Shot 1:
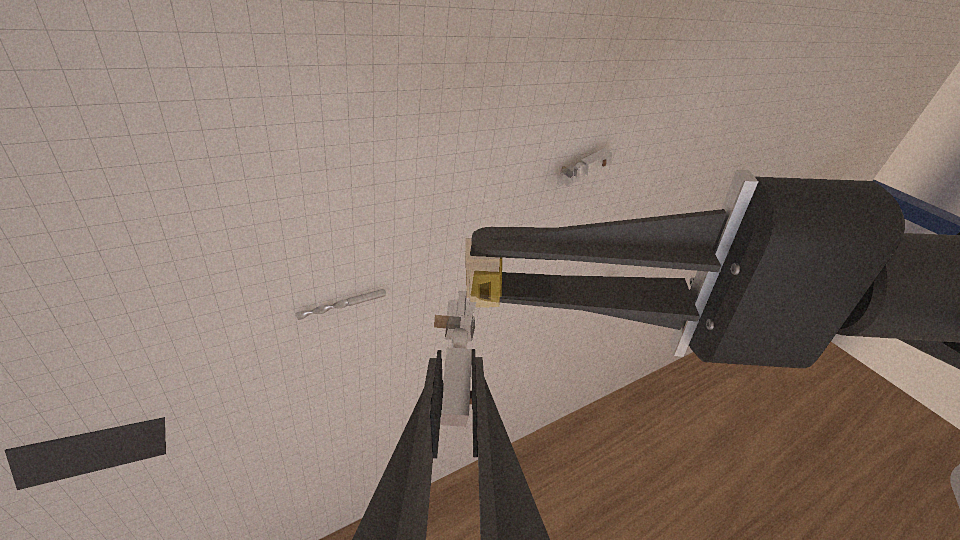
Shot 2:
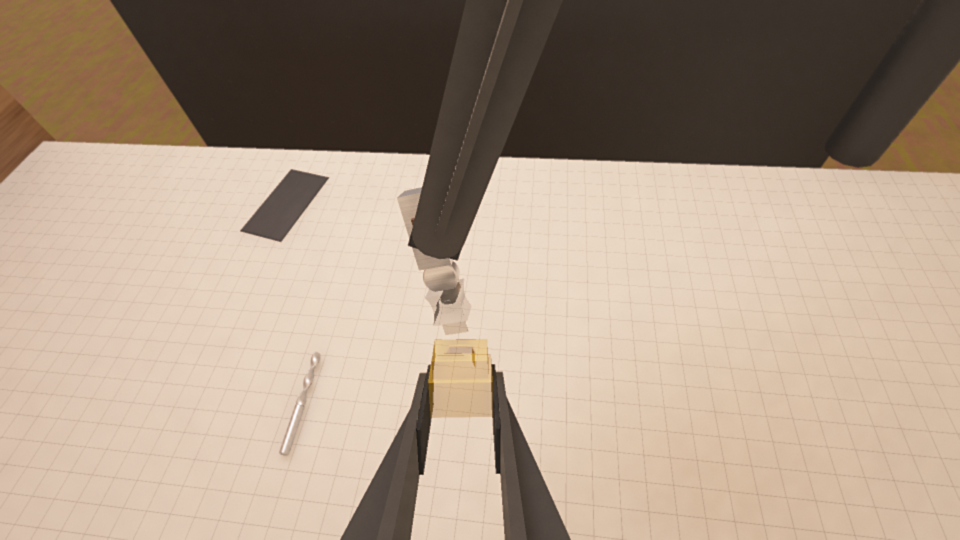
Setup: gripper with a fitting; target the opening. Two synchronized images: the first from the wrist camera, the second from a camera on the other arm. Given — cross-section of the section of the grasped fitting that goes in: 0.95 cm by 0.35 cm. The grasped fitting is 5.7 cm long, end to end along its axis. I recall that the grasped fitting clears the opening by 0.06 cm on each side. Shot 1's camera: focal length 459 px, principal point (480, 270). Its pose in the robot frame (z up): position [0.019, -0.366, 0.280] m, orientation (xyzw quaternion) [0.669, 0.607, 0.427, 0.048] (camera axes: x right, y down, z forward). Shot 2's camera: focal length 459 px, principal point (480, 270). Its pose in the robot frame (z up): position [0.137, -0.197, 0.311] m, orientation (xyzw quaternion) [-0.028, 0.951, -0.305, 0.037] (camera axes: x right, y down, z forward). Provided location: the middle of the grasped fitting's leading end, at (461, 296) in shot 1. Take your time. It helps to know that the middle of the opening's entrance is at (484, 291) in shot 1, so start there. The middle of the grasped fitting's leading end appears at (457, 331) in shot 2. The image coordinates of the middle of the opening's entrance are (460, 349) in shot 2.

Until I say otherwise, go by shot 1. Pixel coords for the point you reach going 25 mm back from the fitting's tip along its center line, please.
(458, 344)
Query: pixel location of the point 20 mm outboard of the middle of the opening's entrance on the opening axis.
(486, 323)
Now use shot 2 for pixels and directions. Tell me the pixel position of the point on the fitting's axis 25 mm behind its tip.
(441, 274)
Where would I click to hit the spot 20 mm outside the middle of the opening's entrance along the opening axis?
(458, 302)
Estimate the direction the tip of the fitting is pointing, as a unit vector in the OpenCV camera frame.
[0.23, 0.90, 0.36]
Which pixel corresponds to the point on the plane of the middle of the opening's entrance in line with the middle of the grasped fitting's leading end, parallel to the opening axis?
(457, 333)
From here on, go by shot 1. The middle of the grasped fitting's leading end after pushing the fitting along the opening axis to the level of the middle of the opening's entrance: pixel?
(461, 294)
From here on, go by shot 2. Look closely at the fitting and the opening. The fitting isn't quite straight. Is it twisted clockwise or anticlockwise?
clockwise
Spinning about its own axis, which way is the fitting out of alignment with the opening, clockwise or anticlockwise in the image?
It's out clockwise.
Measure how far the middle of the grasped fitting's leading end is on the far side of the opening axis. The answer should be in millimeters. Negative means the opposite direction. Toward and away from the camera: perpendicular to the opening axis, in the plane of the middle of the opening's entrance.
10.5
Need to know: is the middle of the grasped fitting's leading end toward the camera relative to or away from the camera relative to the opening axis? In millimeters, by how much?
10.5 mm away
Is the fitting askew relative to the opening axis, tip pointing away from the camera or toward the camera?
Toward
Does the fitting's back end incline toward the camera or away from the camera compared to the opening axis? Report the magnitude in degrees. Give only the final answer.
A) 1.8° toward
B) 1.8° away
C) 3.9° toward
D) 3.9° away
D
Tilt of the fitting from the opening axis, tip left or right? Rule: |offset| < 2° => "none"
Right
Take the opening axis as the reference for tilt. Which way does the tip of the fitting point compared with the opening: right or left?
Right
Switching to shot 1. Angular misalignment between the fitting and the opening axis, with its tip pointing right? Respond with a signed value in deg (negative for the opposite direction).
3.3
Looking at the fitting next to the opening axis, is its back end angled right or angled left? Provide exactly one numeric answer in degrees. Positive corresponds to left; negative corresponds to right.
3.3
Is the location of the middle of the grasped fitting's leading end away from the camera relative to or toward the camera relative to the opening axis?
Away
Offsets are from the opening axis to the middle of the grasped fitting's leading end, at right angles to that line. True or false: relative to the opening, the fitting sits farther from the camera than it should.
True
